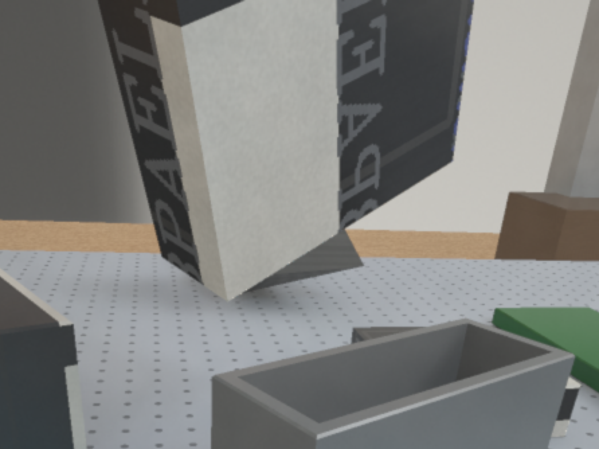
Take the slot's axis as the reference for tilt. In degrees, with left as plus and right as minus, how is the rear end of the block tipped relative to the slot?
+5°

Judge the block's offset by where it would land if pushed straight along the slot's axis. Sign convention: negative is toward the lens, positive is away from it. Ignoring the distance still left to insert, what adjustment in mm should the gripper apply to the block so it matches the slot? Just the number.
-19.7

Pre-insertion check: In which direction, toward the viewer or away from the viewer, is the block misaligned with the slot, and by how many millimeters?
Away from the viewer, 19.7 mm

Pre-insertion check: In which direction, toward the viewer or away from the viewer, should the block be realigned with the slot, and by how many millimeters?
Toward the viewer, 19.7 mm

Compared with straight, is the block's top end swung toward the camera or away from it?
The top end is swung toward the camera.

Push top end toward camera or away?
away

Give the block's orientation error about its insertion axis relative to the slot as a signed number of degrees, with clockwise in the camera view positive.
-4°

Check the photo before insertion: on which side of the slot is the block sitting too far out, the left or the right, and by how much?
The left, 19.5 mm
